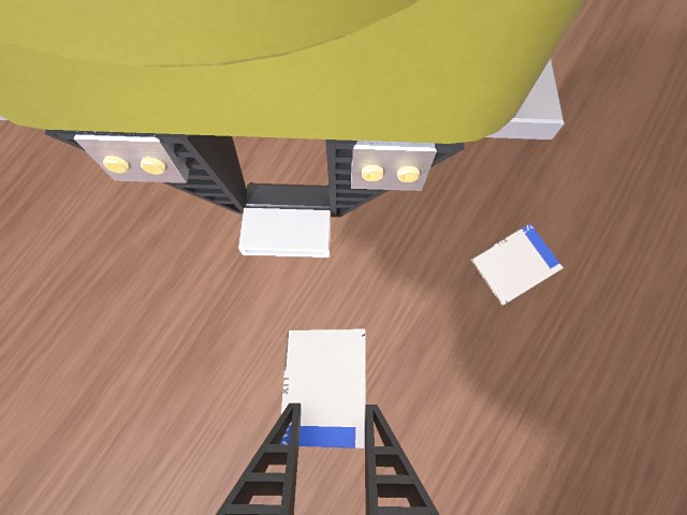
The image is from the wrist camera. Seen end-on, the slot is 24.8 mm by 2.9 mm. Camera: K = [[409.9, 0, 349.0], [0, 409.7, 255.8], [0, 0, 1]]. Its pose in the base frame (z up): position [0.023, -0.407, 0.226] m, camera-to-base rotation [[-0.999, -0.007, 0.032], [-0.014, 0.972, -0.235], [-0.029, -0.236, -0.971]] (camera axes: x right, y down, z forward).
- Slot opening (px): [284, 252]
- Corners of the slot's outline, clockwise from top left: [244, 249], [324, 251], [324, 255], [246, 252]
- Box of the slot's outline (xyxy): [244, 249, 324, 255]
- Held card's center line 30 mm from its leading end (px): [321, 438]
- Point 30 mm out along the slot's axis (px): [276, 348]
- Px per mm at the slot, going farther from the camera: 1.2
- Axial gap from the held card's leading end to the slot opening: 23.5 mm
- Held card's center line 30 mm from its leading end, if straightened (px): [322, 438]
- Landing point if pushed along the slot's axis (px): [329, 258]
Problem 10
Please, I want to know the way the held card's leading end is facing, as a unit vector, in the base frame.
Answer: [0.00, -0.99, -0.15]
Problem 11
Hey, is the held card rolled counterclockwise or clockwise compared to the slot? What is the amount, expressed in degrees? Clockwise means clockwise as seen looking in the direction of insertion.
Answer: Counterclockwise, 14°
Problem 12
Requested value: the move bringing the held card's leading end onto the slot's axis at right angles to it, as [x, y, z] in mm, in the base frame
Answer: [13.7, -0.7, 4.7]
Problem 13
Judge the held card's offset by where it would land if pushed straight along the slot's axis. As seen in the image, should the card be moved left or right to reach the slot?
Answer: Left
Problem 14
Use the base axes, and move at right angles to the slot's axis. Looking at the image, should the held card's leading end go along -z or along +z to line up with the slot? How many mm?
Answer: +z, 4.7 mm
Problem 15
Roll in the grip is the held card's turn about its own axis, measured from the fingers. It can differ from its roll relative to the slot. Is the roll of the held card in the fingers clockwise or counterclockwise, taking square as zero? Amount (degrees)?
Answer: Counterclockwise, 14°
